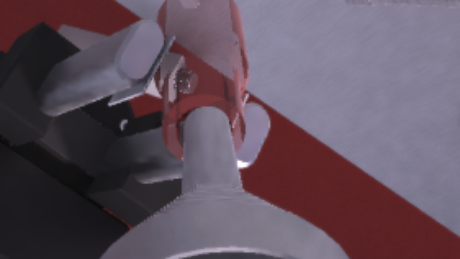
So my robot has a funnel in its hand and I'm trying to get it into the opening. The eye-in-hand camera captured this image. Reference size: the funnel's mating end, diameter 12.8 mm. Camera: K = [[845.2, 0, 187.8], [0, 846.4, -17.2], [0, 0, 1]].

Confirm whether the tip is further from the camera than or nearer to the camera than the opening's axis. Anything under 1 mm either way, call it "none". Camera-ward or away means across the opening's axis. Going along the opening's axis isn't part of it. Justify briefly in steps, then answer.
Tip at [206, 125], opening at [203, 131]
Gap along the axis ≈ 10.5 mm
Pushed straight in, it lands at [205, 102]
Its miss has a component of 28.7 px nearer to the camera
Scale that way ≈ 3.61 px/mm
Offset = 28.7 / 3.61 = 8.0 mm
So: Nearer
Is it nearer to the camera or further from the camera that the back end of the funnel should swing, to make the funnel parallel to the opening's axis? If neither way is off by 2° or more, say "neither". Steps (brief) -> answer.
If it were straight, the funnel would be seen about 31° from end-on
It's seen about 34° from end-on
Its back end leans 34 - 31 = 3° further from the camera, so its tip points nearer to the camera
So: Nearer
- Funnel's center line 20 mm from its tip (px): [211, 179]
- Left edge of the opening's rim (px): [175, 132]
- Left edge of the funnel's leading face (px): [184, 126]
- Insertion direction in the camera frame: [-0.01, -0.37, 0.93]
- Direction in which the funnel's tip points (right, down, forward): [-0.02, -0.41, 0.91]
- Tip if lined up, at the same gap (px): [204, 155]
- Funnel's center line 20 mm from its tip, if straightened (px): [209, 176]
